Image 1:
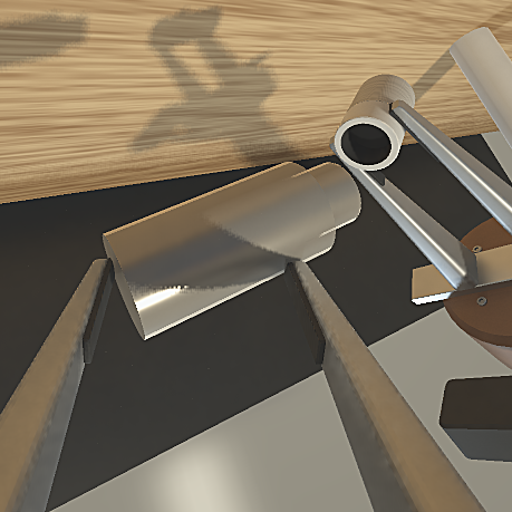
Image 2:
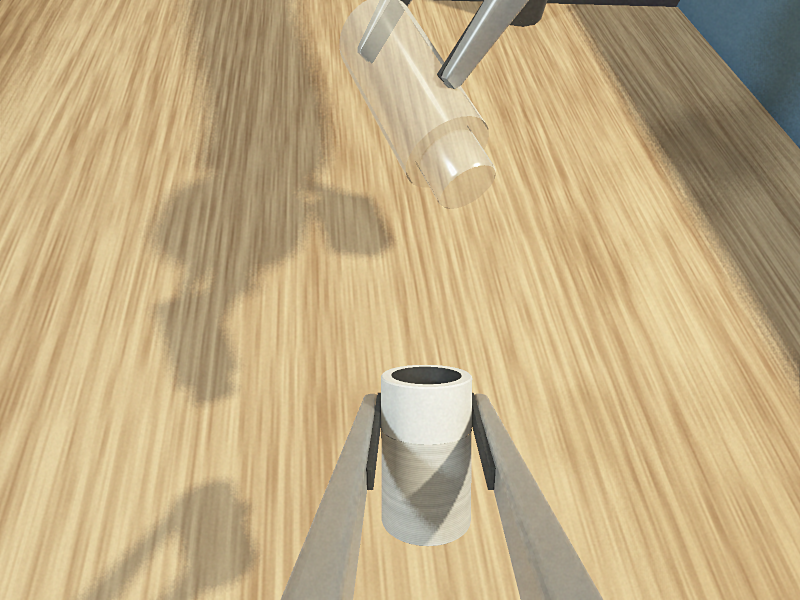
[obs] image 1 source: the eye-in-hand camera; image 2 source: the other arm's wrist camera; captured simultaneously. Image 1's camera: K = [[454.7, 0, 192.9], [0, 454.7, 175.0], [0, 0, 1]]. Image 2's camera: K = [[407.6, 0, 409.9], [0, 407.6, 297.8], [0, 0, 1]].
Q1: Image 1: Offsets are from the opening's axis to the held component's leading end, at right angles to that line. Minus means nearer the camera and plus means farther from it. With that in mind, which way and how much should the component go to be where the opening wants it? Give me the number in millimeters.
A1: +17.9 mm
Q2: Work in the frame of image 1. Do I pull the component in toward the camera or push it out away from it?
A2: Push it out away from the camera, 17.9 mm.
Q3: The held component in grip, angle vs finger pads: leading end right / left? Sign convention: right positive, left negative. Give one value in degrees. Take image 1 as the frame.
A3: 63
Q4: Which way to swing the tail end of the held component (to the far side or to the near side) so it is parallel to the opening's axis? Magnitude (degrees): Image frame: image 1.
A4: near side, 9°
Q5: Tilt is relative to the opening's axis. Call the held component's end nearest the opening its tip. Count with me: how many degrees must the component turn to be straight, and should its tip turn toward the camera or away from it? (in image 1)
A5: 9 degrees, away from the camera.
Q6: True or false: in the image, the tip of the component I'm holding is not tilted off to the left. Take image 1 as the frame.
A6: True
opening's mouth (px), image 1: [365, 144]
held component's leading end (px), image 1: [339, 191]
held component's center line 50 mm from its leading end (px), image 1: [204, 250]
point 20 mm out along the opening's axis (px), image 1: [354, 169]
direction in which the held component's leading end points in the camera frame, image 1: [0.89, -0.34, 0.31]
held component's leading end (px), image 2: [467, 188]
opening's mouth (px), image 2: [426, 374]
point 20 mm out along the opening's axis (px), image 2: [426, 309]
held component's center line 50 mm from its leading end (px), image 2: [404, 84]
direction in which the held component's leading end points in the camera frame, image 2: [0.41, 0.85, -0.33]
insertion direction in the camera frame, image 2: [0.00, 1.00, 0.06]
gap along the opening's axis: 58.1 mm
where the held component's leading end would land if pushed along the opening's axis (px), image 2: [466, 366]
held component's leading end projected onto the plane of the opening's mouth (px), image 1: [376, 109]
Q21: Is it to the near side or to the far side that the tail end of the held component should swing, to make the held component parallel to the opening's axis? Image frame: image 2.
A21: near side
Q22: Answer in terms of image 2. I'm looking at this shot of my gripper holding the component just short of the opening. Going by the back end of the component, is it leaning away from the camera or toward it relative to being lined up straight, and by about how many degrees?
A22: Away from the camera, 23°
